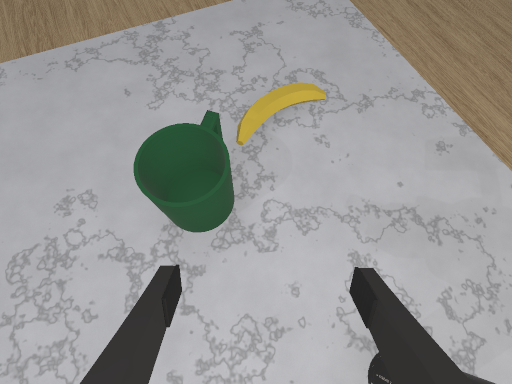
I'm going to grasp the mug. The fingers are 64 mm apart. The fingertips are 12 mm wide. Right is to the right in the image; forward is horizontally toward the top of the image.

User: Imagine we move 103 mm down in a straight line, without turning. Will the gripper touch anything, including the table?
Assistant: No.
